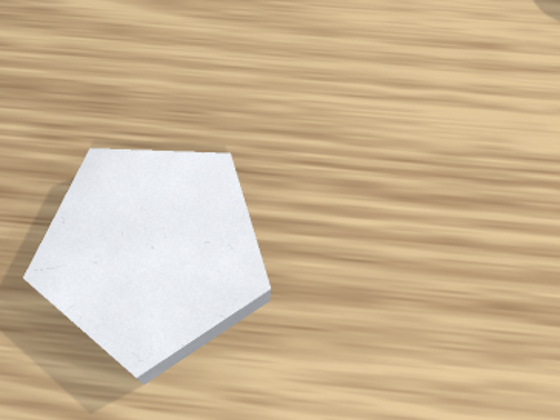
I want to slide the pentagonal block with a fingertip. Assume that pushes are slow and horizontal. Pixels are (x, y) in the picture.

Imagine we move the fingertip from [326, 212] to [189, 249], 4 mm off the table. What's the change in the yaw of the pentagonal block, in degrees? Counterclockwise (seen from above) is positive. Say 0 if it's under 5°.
0

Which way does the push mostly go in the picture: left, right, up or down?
left
